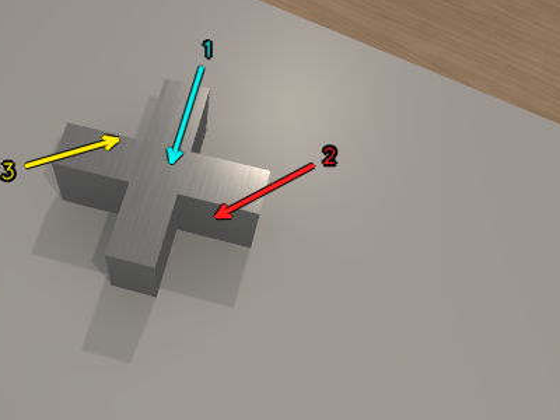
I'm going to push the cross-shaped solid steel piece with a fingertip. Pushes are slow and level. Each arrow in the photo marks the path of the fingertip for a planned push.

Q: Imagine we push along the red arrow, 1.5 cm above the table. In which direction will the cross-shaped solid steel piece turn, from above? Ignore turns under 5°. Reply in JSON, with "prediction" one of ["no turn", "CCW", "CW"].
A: {"prediction": "CW"}
